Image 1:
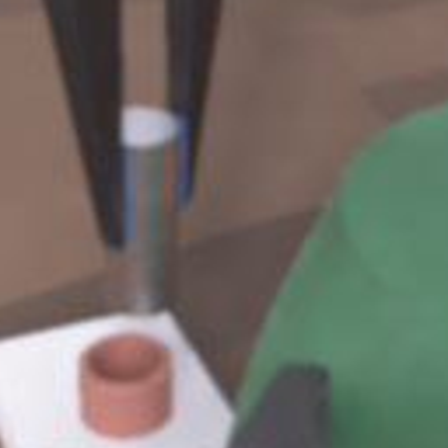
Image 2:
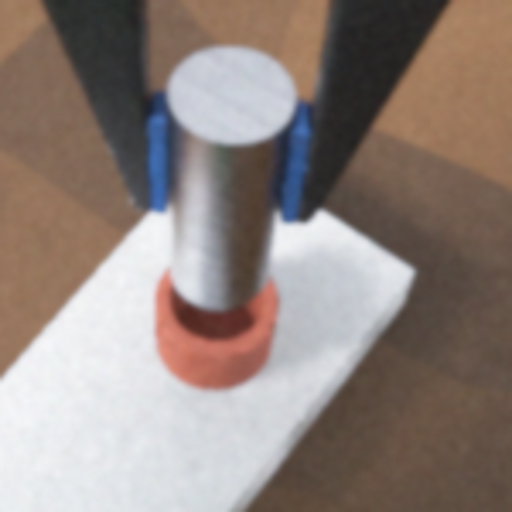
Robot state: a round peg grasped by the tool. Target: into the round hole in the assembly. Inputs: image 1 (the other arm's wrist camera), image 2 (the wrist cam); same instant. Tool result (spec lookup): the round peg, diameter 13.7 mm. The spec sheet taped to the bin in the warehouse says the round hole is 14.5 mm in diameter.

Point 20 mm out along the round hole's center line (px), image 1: (123, 279)
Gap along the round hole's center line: 17 mm
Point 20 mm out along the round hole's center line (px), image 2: (221, 230)
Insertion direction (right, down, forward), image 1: [-0.11, 0.83, 0.54]
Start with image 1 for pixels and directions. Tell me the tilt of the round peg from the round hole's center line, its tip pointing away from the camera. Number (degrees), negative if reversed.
0
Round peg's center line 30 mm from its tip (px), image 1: (139, 164)
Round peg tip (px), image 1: (141, 297)
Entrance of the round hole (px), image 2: (216, 299)
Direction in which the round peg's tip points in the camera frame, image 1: [-0.11, 0.83, 0.54]
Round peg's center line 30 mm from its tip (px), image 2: (229, 136)
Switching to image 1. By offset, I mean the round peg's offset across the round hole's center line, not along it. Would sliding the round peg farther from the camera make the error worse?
No
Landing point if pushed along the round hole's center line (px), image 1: (142, 366)
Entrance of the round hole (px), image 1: (125, 359)
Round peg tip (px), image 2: (220, 266)
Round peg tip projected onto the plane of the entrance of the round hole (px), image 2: (215, 323)
